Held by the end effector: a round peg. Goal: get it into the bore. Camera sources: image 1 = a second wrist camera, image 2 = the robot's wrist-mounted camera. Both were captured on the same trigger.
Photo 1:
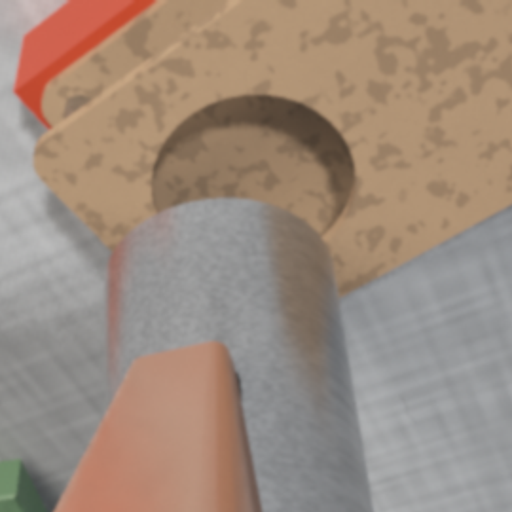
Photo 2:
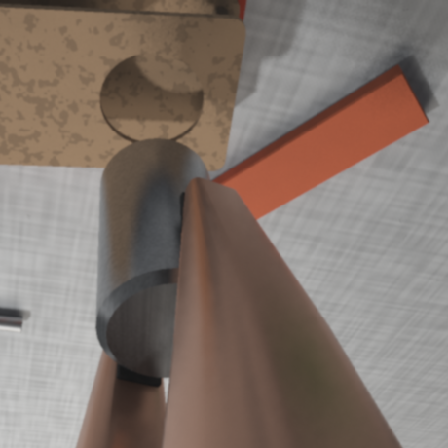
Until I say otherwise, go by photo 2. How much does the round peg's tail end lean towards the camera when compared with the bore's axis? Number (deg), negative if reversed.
8.2
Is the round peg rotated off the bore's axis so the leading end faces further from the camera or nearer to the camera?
further
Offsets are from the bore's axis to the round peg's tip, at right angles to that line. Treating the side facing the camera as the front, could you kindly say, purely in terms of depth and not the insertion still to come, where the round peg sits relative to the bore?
Behind it
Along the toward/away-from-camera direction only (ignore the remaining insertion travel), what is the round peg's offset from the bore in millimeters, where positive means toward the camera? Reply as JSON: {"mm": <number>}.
{"mm": -8.5}
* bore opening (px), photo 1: (253, 188)
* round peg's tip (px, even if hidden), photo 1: (218, 274)
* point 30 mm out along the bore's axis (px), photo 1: (262, 321)
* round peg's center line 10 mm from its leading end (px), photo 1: (223, 333)
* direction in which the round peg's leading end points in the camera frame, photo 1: [-0.07, -0.85, 0.52]
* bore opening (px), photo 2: (152, 102)
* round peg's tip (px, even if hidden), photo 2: (155, 185)
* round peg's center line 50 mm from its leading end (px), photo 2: (169, 311)
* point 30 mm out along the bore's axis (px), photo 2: (152, 164)
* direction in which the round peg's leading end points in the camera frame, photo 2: [-0.07, -0.62, 0.78]
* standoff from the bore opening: 27.9 mm
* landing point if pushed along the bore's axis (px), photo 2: (154, 127)
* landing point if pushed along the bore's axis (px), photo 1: (215, 151)
